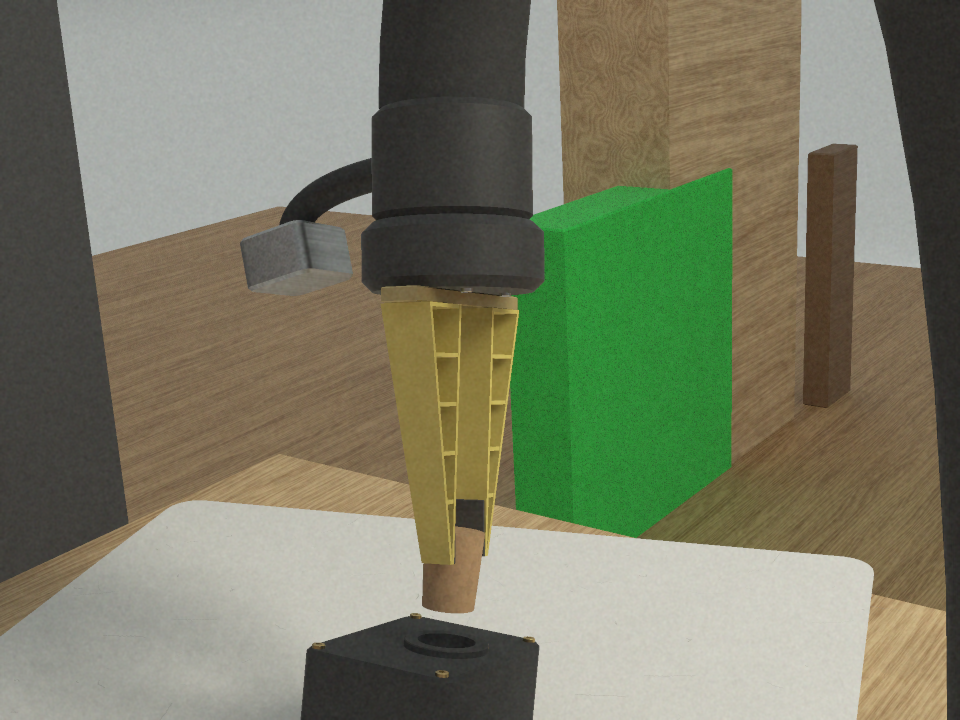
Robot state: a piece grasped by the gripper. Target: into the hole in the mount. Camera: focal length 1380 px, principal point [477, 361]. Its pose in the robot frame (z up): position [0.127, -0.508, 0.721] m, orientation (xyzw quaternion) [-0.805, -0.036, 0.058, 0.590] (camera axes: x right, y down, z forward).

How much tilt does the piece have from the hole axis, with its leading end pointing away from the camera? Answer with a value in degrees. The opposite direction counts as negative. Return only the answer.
0
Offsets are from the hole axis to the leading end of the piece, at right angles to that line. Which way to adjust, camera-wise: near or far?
Near.
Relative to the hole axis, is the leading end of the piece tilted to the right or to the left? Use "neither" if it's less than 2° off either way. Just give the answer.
neither
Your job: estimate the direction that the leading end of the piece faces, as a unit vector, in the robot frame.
[-0.10, -0.28, -0.95]
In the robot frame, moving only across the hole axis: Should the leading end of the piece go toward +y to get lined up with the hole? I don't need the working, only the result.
No
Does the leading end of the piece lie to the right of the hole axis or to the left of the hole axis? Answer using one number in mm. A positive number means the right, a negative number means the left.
-0.6
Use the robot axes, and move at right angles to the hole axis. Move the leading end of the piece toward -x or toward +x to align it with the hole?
+x
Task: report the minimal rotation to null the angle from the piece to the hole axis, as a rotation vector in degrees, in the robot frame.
[0, 0, 0]
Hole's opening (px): [446, 640]
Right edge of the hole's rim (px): [475, 643]
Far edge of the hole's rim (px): [447, 633]
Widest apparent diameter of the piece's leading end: 52 px
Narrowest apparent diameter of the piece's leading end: 11 px
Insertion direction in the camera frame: [-0.09, 1.00, 0.03]
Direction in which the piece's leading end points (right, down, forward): [-0.09, 1.00, 0.03]
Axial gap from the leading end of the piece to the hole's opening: 12.2 mm
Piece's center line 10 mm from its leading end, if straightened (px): [450, 582]
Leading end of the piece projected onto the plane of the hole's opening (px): [445, 637]
